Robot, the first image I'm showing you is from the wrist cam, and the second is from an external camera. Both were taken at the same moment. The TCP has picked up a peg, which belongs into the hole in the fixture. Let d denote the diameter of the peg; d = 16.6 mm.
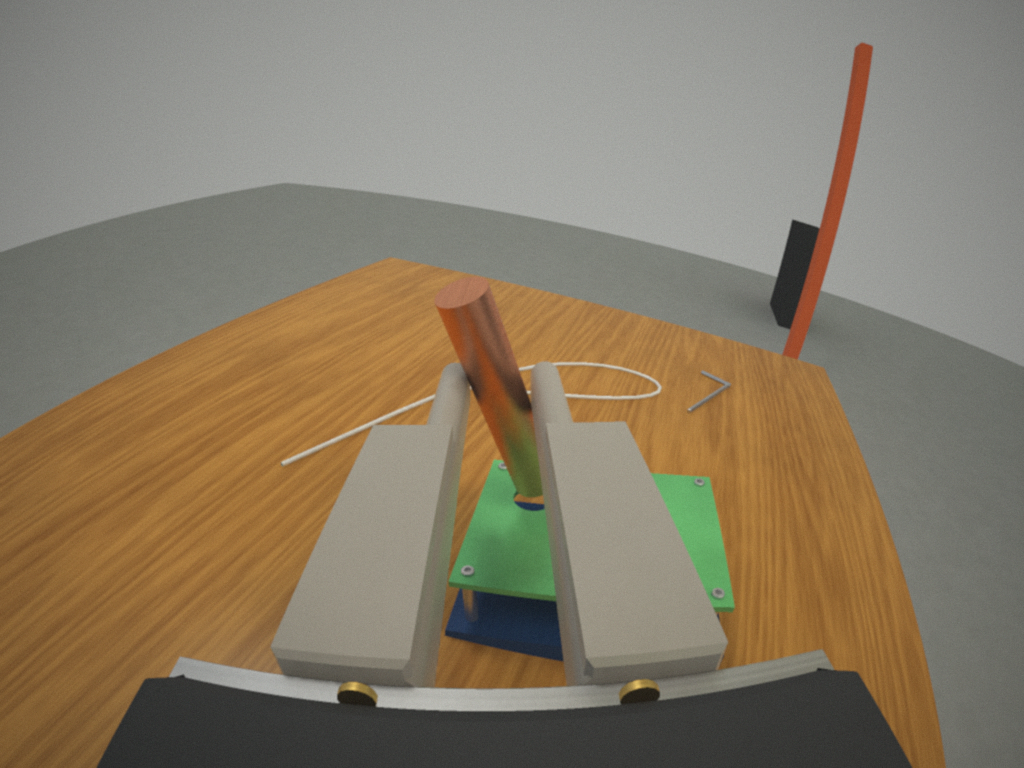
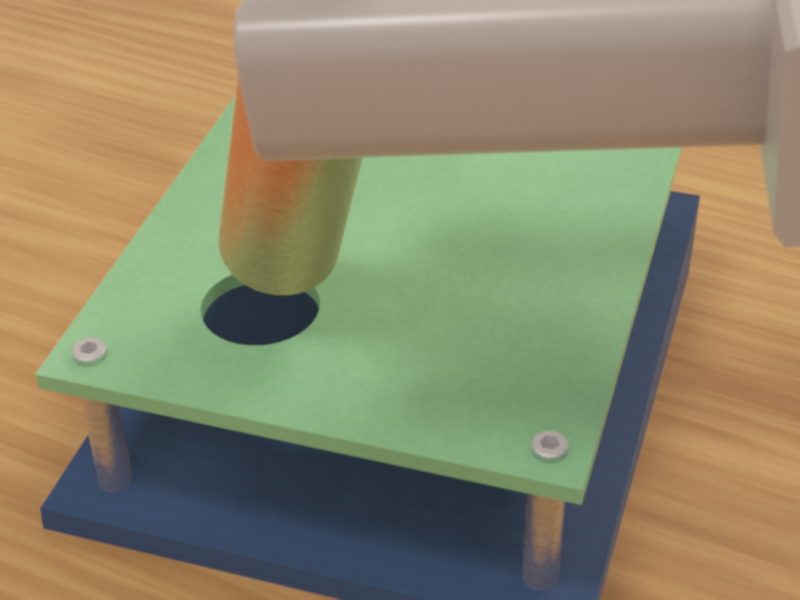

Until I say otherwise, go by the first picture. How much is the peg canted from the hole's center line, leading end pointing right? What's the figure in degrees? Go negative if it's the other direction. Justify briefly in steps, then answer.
Leading end at (535, 480)
50 mm back along its center line: (497, 385)
If it were straight, that would be at (537, 362)
The difference has a component of 38.6 px left
At about 2.99 px/mm, that's 38.6 / 2.99 = 12.9 mm
Its tail end leans asin(12.9 / 50) = 15° that way, so its leading end points right
=> 15
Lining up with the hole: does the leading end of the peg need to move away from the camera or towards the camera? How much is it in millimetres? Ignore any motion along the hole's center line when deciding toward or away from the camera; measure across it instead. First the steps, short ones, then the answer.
The first picture: leading end at (535, 480), hole at (534, 497)
The second picture: leading end at (279, 243), hole at (260, 305)
Let g be the gap along the axis, d the offset away from the first picture's camera, and s the offset to the right in the first picture
s ≈ 0.4 mm
In the first picture it looks 6.7 mm out along the axis: 0.78 g + 0.62 d = 6.7
In the second picture it looks 3.4 mm across the axis (right is positive): -0.95 d + 0.3 s = 3.4
Solving: g = 11.3 mm, d = -3.5 mm
=> 3.5 mm away
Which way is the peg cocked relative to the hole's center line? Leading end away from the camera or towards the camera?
Away
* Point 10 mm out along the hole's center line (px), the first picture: (534, 477)
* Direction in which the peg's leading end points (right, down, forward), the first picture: [0.27, 0.74, 0.61]
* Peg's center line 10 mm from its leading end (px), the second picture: (286, 201)
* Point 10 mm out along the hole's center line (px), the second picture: (254, 250)
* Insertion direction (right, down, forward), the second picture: [0.02, 0.76, 0.65]
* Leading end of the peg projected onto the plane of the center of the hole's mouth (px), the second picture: (284, 306)
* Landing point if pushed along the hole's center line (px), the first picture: (534, 502)
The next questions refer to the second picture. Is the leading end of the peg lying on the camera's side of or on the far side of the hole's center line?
Camera's side
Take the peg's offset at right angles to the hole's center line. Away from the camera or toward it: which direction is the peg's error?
Toward the camera.
